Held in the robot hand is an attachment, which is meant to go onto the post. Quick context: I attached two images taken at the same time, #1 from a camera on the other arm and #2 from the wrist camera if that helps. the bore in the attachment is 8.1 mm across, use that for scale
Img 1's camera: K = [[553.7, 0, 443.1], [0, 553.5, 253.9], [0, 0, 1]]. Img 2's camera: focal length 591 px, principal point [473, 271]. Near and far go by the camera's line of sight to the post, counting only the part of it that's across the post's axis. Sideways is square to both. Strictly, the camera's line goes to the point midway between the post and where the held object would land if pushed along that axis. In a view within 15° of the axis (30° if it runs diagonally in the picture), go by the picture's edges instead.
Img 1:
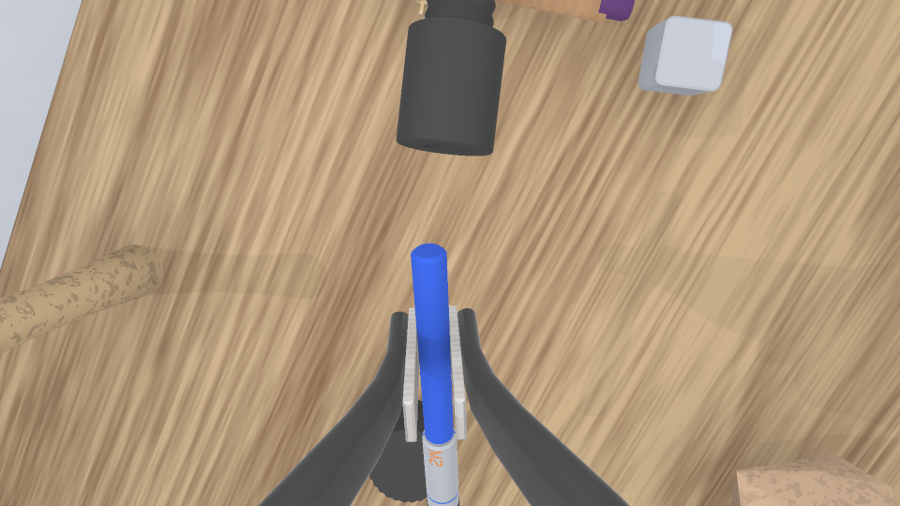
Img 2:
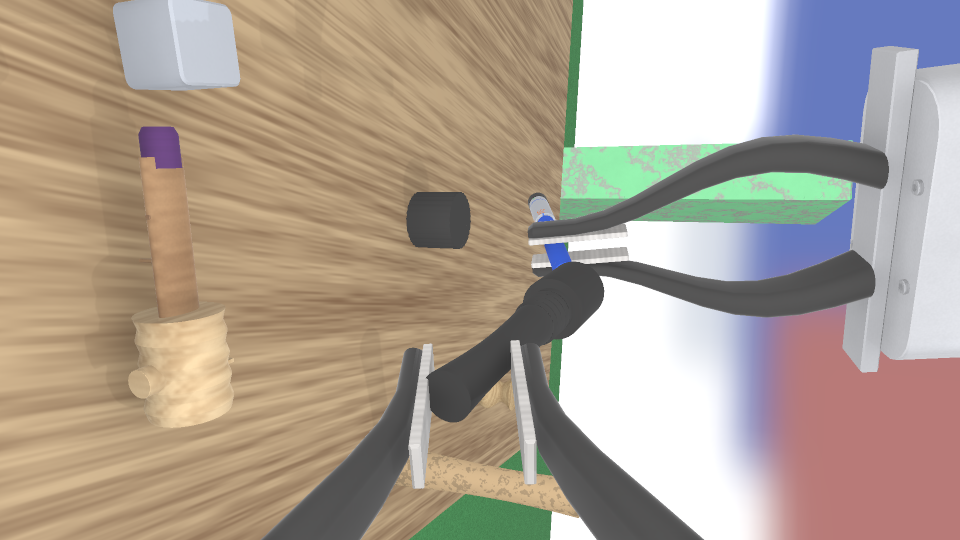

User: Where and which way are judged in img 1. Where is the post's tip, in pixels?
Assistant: [428, 250]
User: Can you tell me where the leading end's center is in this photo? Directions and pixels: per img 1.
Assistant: [444, 148]
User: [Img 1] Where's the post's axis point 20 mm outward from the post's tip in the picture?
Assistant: [423, 159]
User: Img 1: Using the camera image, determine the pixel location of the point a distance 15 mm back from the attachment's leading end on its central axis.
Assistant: [453, 65]
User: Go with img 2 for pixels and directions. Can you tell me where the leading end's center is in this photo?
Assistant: [576, 289]
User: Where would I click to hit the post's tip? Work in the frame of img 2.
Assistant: [565, 273]
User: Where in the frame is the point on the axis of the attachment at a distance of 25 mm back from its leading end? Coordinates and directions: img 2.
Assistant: [545, 314]
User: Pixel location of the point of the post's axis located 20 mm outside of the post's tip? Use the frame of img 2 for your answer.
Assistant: [574, 298]
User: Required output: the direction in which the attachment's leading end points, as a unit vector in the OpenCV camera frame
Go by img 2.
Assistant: [0.49, -0.25, 0.84]
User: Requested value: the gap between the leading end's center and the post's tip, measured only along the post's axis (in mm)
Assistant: 22
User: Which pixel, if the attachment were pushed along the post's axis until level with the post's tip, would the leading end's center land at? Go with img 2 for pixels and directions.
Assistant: [565, 262]
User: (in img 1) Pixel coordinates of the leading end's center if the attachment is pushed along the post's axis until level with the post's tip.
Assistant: [448, 250]
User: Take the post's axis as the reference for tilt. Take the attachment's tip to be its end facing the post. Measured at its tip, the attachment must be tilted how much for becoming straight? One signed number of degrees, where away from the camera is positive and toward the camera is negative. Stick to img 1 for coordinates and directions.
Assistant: +29°
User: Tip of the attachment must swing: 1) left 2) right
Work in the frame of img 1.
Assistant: 2
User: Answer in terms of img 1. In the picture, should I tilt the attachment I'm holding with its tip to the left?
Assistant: No
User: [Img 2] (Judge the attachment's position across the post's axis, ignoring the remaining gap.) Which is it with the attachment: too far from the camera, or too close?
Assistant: Too close to the camera, 4 mm.
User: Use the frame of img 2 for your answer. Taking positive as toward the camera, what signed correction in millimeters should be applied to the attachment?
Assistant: -4 mm
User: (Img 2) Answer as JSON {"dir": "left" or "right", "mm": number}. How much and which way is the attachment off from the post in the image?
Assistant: {"dir": "right", "mm": 1}
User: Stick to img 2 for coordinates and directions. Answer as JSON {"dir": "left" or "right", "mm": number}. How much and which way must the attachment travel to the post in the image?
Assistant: {"dir": "left", "mm": 1}
